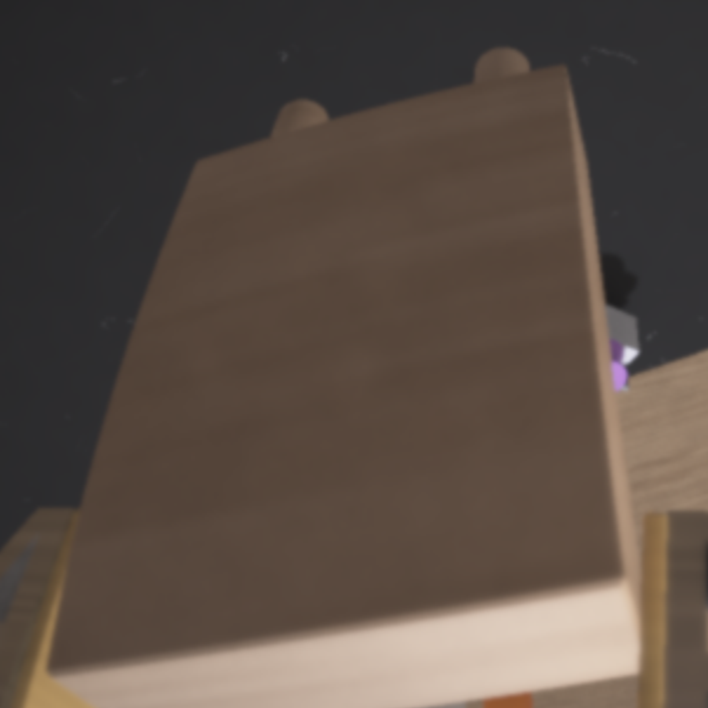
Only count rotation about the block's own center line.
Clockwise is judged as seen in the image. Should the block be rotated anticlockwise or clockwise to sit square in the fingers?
clockwise
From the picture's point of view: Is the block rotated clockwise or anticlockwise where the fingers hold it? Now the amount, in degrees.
anticlockwise, 6°
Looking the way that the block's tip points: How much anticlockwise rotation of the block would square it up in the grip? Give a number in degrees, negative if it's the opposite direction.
-6
